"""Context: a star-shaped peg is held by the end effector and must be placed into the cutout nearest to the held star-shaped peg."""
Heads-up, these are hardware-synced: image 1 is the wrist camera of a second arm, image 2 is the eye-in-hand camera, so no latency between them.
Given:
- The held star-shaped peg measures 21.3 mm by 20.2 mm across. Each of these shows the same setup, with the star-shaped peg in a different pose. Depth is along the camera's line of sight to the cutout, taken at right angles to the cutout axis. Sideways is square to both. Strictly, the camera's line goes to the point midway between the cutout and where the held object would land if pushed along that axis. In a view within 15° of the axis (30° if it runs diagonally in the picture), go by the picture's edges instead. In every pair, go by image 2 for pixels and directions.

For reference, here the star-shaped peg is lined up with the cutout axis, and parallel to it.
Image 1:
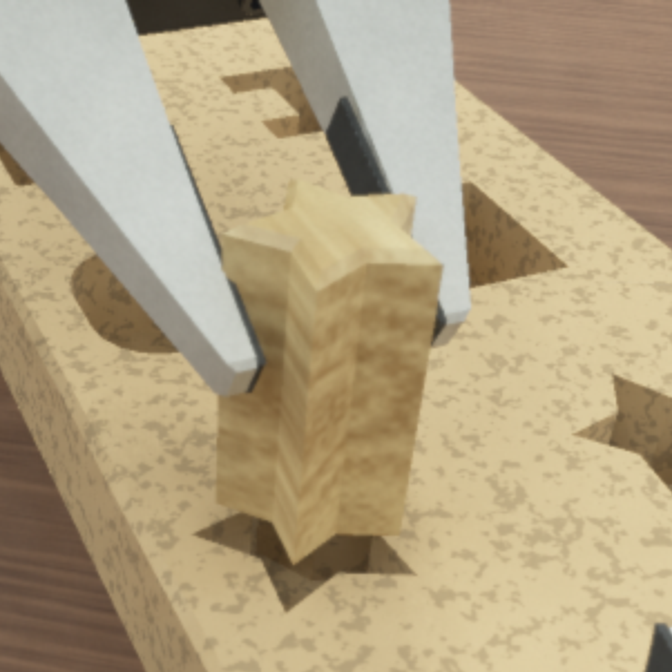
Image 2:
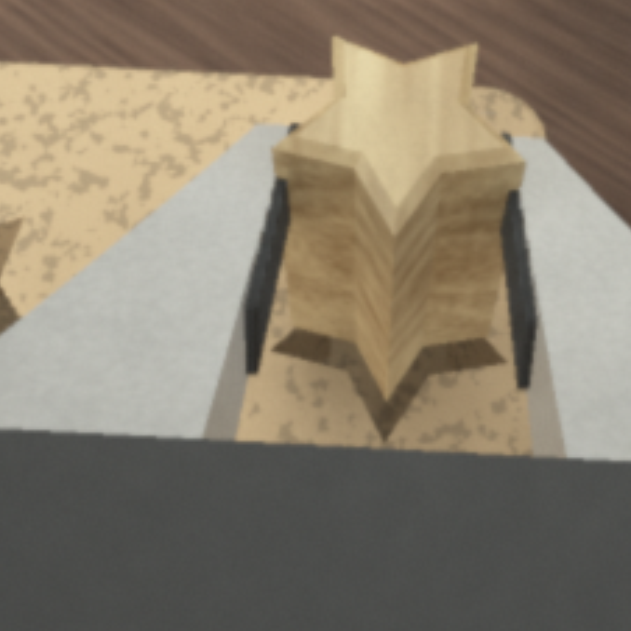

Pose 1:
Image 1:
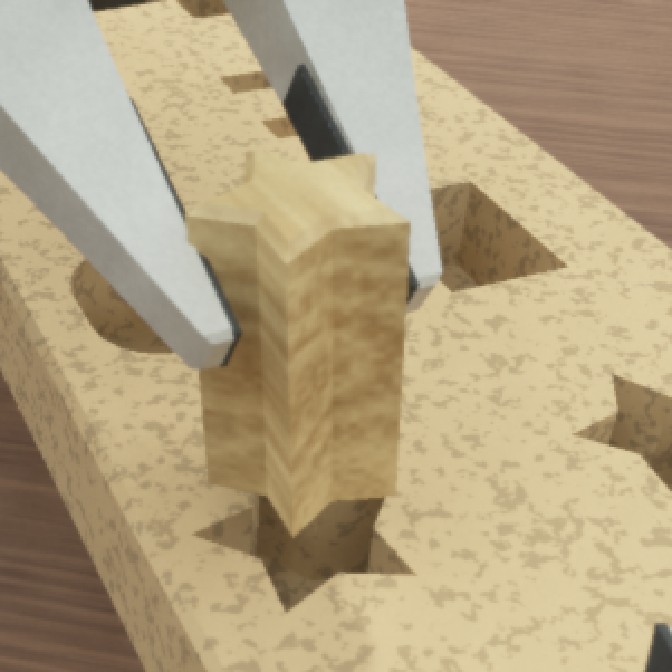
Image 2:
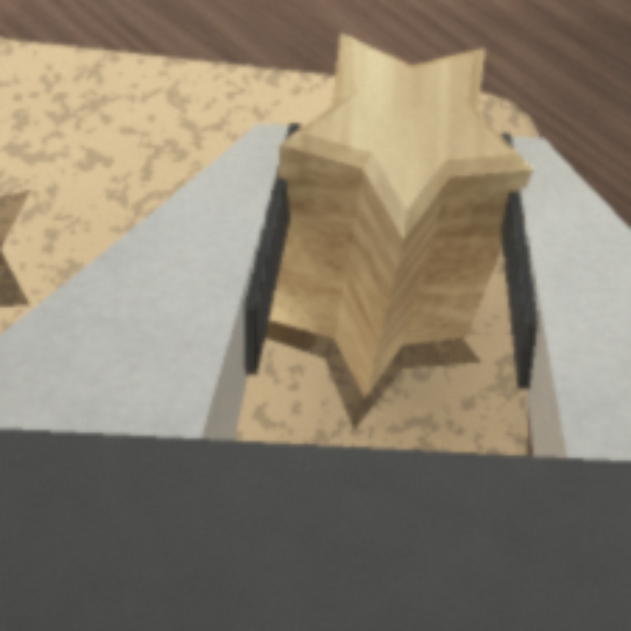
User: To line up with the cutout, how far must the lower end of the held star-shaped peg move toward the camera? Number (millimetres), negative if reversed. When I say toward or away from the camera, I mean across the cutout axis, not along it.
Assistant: -2

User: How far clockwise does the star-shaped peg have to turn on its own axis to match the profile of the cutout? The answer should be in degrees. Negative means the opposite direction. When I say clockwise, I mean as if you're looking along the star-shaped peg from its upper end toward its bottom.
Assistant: 4.4

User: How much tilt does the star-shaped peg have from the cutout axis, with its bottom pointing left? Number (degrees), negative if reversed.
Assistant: 4.9

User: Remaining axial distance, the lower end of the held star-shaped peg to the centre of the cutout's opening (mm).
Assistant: 7 mm

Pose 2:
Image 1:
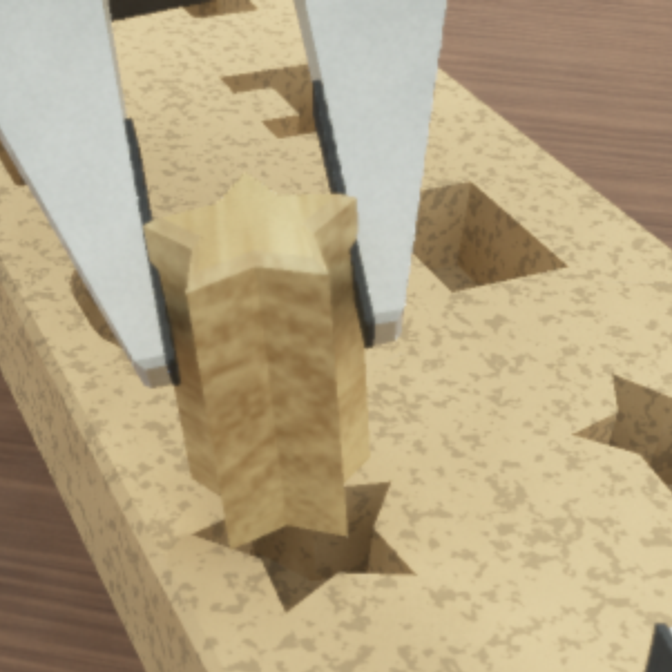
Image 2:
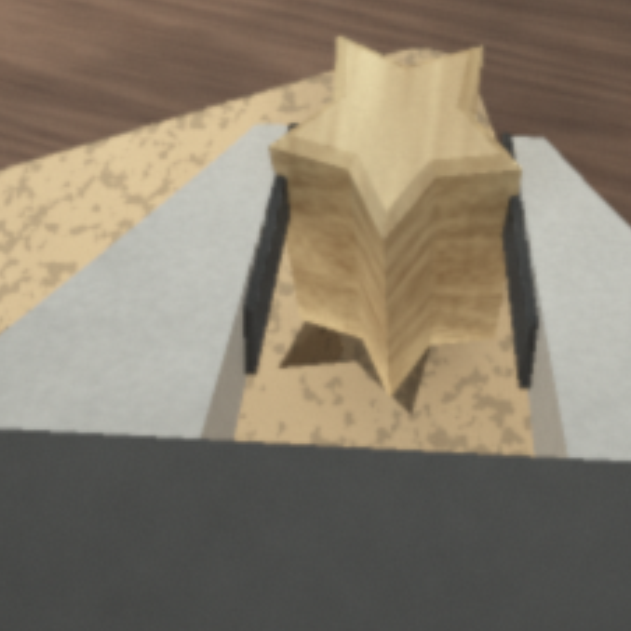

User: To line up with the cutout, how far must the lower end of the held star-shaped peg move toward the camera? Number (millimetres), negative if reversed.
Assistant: -3

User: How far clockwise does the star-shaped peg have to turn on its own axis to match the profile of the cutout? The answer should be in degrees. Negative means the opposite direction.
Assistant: -20.2

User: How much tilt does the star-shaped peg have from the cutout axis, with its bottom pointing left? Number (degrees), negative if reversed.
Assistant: 8.5

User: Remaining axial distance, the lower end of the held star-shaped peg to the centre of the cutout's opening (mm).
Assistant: 4 mm

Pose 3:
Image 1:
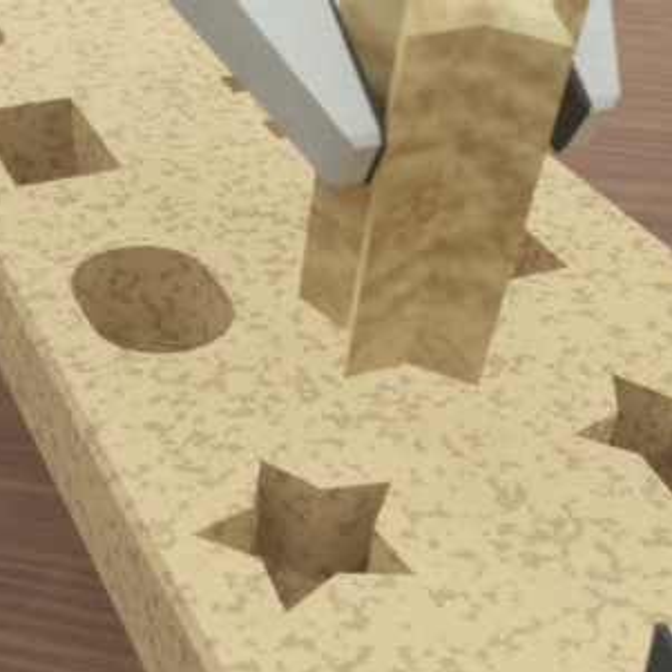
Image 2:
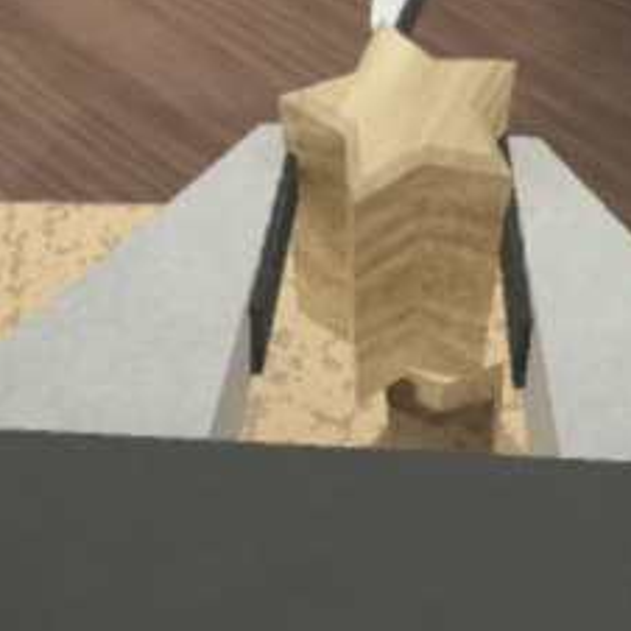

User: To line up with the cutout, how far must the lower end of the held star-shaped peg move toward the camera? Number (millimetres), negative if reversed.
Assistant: 2

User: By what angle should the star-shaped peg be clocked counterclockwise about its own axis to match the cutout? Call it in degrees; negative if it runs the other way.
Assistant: 22.7

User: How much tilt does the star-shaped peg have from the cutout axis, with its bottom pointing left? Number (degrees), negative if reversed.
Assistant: -1.0

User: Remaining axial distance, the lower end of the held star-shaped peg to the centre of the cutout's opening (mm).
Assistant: 28 mm

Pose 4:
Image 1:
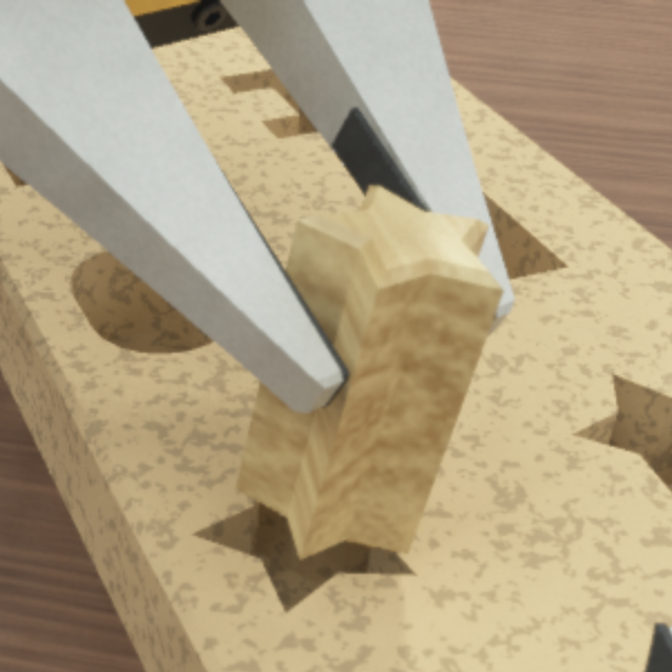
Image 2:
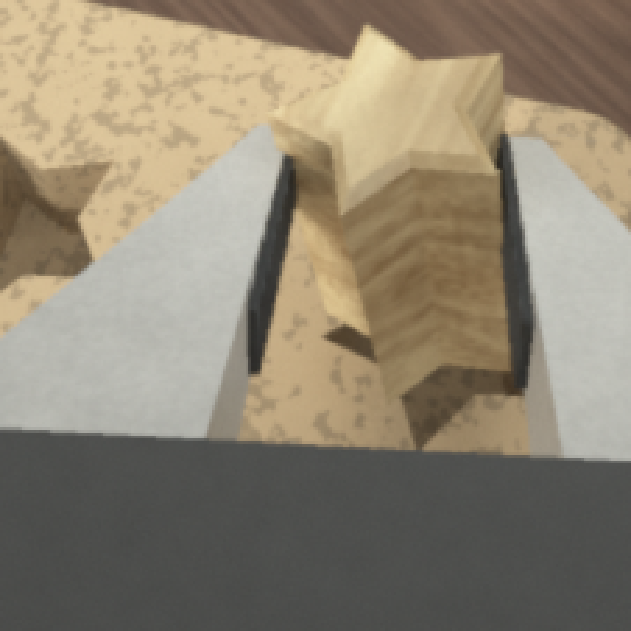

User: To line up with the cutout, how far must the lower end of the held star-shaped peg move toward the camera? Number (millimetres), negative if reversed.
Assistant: 0

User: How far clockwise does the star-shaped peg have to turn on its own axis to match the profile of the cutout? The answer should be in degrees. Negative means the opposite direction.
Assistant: -7.7

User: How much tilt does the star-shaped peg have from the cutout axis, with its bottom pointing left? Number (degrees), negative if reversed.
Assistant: -8.0

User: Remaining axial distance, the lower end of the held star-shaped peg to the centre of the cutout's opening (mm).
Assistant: 2 mm
